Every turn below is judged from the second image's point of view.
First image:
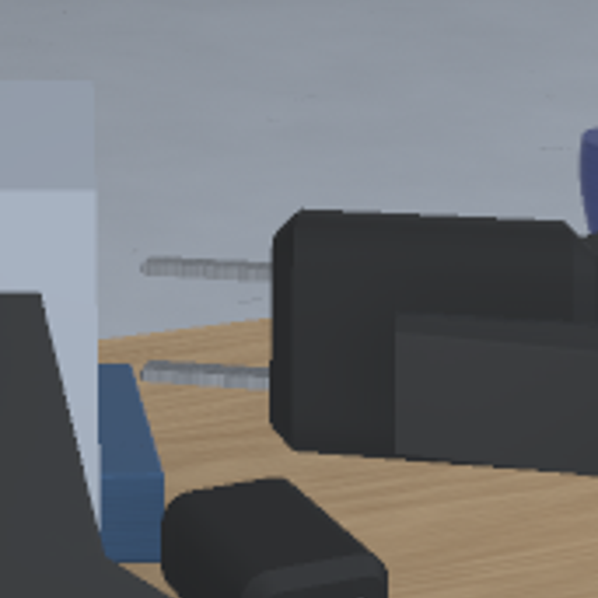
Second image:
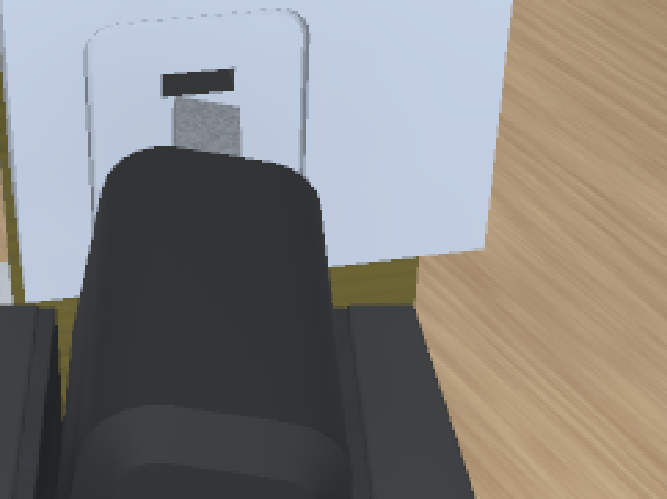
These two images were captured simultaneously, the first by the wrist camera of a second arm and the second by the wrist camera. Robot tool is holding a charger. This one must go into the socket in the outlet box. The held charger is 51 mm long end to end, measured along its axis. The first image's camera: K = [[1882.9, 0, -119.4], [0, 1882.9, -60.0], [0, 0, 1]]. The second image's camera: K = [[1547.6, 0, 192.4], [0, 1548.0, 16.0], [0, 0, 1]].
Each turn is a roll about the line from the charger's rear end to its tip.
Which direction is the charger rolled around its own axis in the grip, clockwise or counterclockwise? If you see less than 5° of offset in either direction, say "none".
clockwise
